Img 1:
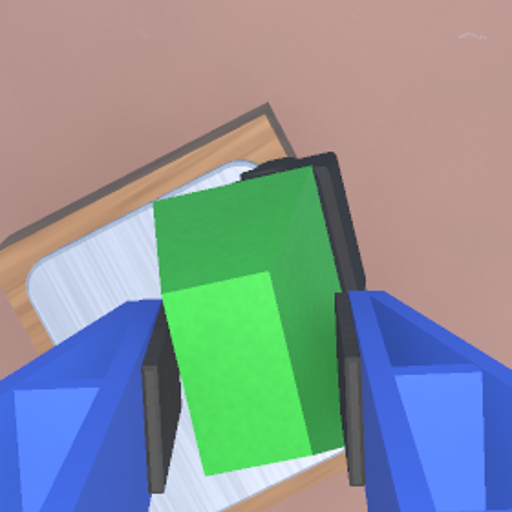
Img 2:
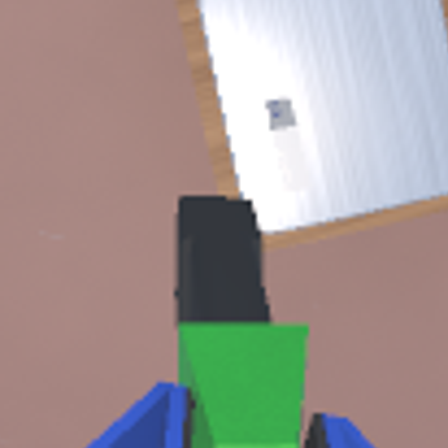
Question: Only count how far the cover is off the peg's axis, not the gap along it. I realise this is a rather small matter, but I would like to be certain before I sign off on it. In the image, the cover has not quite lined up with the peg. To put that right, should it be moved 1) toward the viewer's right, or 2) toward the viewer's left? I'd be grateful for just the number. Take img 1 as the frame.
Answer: 2
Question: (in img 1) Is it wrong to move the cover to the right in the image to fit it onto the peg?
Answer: Yes
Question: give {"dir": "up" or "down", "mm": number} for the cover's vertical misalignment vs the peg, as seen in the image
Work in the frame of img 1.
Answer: {"dir": "up", "mm": 19.3}
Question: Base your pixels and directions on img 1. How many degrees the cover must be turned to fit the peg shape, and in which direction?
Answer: 14° counterclockwise
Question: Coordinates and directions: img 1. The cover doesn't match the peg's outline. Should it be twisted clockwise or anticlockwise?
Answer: anticlockwise
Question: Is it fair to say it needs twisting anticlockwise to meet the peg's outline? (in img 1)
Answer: Yes
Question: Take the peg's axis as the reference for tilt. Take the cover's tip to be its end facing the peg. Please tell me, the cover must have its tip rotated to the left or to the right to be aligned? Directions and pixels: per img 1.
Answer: To the left.
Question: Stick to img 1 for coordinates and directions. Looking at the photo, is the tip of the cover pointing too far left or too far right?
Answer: It's pointing too far right.
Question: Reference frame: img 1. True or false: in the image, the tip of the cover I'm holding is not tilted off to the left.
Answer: True
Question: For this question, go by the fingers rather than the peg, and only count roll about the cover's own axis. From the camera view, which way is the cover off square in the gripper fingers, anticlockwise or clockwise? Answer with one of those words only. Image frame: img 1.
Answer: anticlockwise
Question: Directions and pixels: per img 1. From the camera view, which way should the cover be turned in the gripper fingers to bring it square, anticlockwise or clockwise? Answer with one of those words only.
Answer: clockwise
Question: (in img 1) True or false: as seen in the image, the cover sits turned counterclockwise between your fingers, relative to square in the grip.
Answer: True
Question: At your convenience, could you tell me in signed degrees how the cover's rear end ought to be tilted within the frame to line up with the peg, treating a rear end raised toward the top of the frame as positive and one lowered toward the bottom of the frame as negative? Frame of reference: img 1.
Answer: -3°
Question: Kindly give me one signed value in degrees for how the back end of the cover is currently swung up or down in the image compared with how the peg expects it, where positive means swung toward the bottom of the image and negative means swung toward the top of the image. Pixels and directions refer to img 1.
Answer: -3°
